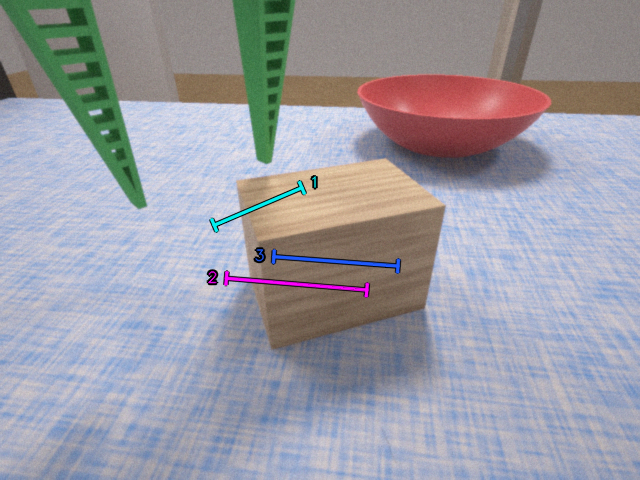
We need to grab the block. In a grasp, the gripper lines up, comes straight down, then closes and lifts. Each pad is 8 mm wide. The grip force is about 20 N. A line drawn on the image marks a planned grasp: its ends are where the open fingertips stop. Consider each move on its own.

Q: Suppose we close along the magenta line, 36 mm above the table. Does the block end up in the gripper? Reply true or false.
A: false

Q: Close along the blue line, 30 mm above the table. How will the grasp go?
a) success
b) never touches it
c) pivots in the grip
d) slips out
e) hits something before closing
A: e
